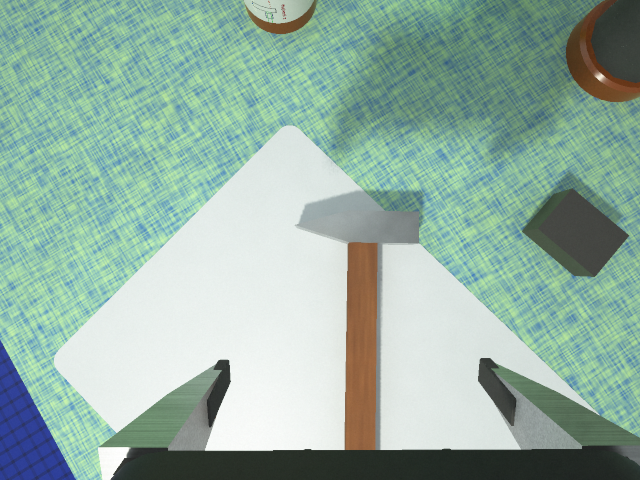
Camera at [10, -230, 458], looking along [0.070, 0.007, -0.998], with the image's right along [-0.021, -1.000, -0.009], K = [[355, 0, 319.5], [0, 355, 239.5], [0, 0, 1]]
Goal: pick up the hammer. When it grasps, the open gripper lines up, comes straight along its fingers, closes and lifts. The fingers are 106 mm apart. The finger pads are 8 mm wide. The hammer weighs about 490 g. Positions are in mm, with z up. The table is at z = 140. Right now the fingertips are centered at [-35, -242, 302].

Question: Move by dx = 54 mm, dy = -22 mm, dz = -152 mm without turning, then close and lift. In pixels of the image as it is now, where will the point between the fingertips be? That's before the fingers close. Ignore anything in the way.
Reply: [362, 253]

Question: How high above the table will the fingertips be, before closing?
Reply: 10 mm

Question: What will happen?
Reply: It's held firmly, and lifts cleanly.

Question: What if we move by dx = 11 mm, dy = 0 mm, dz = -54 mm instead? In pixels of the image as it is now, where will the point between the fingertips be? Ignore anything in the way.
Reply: [345, 322]

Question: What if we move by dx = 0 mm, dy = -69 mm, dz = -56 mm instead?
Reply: [463, 339]

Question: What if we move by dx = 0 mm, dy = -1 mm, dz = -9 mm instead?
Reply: [354, 364]

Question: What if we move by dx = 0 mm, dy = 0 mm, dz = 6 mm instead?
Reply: [355, 374]

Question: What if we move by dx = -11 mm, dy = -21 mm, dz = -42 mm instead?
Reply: [385, 367]

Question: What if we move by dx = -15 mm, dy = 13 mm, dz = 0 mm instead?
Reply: [325, 406]

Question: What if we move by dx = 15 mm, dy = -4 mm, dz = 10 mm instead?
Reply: [365, 338]
